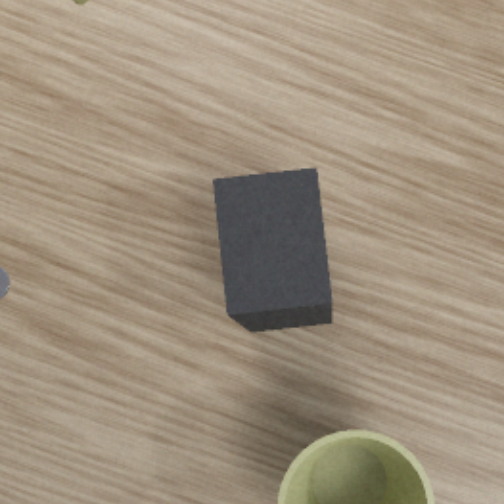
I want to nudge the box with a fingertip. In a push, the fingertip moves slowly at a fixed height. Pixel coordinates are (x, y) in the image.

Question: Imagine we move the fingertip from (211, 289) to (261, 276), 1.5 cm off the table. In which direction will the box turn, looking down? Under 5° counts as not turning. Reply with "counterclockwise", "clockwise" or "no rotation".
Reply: no rotation
